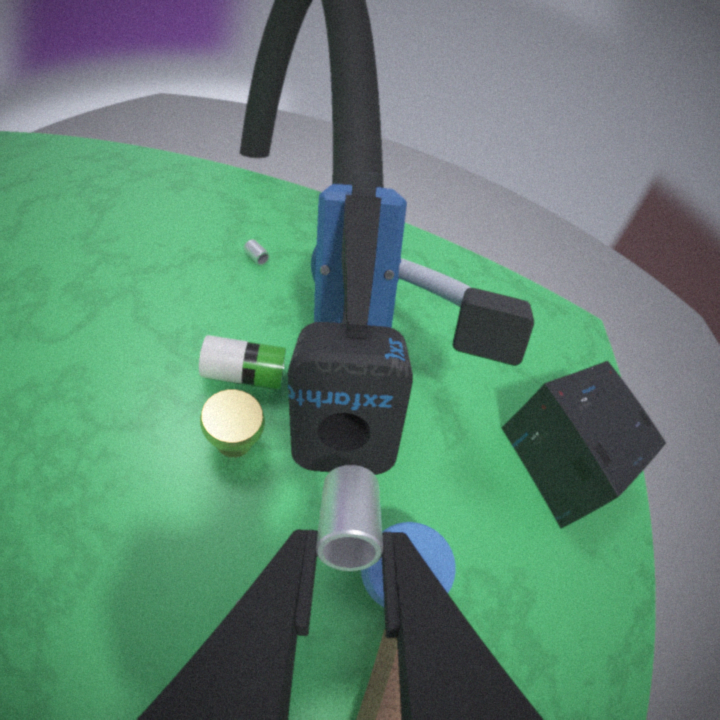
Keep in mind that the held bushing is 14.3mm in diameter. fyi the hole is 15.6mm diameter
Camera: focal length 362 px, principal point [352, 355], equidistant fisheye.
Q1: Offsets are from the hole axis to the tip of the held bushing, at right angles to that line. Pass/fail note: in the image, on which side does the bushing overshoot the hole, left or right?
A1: Right

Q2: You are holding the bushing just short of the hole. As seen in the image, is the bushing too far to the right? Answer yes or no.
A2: Yes

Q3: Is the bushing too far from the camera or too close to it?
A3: Too far from the camera, by 2.0 mm.

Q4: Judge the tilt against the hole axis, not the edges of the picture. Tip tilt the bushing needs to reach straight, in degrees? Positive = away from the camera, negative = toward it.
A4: -10°

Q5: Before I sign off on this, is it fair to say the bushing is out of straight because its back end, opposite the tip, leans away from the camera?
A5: No
